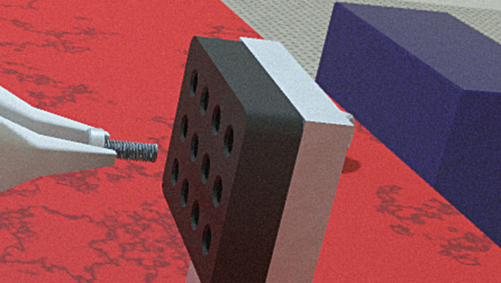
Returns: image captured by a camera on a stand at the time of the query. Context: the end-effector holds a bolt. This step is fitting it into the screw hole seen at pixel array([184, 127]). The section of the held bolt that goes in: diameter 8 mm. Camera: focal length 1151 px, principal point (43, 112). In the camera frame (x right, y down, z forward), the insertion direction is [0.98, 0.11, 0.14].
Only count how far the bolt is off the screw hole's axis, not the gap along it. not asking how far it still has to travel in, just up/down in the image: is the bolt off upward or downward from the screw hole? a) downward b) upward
a
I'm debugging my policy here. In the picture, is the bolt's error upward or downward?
Downward
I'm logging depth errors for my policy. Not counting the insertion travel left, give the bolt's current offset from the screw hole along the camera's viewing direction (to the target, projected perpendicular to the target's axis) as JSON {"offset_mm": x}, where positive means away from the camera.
{"offset_mm": 3.7}
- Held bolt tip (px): (155, 153)
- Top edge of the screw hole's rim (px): (185, 116)
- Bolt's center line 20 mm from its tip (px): (106, 148)
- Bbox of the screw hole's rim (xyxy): [180, 116, 187, 139]
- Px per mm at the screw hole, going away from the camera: 0.7
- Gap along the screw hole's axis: 9.5 mm
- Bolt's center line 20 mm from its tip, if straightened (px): (106, 148)
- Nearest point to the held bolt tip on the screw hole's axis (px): (160, 125)
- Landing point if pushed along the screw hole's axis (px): (178, 155)
